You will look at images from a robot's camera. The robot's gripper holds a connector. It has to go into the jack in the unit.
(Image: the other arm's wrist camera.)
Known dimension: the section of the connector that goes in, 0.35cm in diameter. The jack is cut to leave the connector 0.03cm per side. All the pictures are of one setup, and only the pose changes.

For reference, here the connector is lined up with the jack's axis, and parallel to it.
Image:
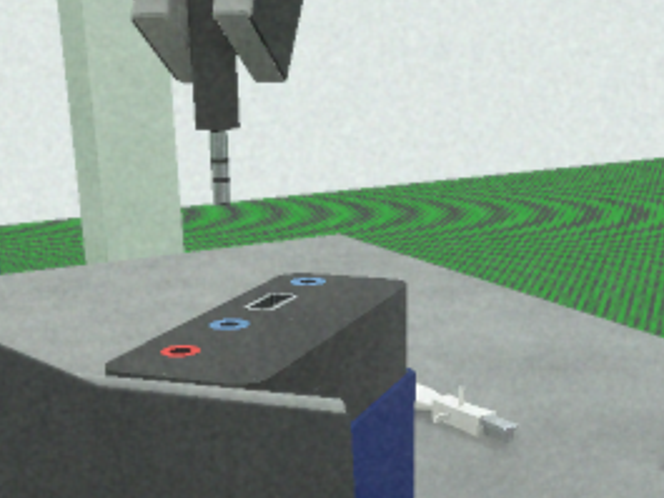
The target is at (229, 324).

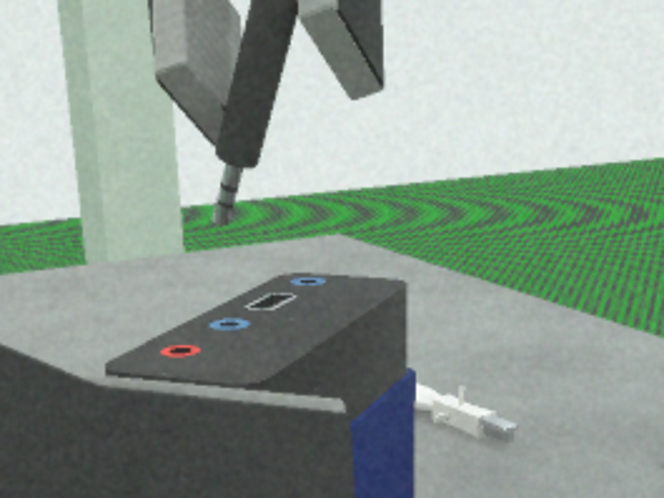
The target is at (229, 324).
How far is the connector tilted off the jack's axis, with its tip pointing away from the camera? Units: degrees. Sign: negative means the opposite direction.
18

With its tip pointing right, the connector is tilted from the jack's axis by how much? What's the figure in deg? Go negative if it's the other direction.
-16

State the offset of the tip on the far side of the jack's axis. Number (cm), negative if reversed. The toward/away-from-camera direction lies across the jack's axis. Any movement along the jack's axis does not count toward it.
0.3

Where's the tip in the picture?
(220, 223)

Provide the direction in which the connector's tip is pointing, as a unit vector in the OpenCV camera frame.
[-0.28, 0.71, 0.64]

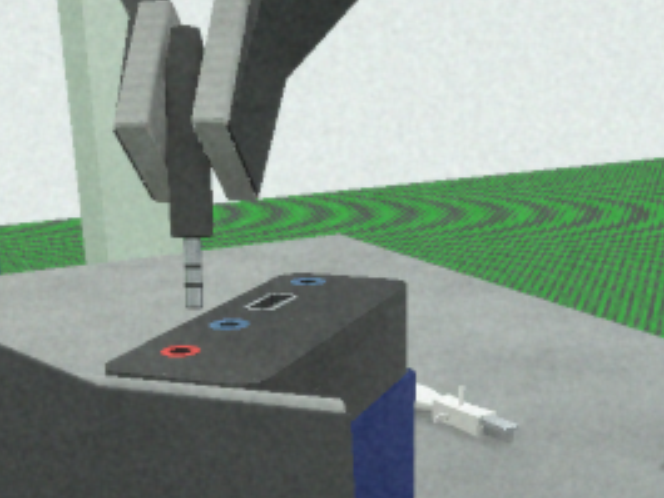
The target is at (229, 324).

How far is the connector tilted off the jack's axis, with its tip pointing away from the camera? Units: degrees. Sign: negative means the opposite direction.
-13

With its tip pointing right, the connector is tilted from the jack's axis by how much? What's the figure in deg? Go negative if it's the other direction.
-2

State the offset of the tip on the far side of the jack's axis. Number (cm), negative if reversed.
-0.3

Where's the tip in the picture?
(194, 309)

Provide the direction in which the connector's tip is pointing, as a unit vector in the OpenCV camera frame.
[0.01, 0.98, 0.20]

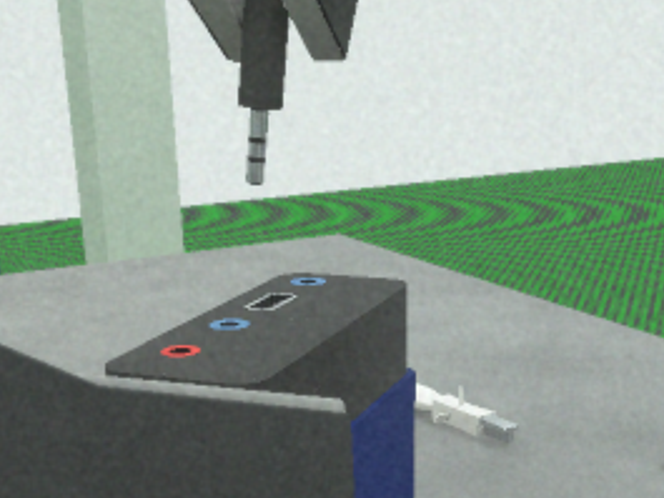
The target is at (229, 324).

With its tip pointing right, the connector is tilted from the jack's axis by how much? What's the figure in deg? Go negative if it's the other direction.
-7

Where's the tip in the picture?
(254, 184)

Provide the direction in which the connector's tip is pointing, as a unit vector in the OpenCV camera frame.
[-0.10, 0.90, 0.42]
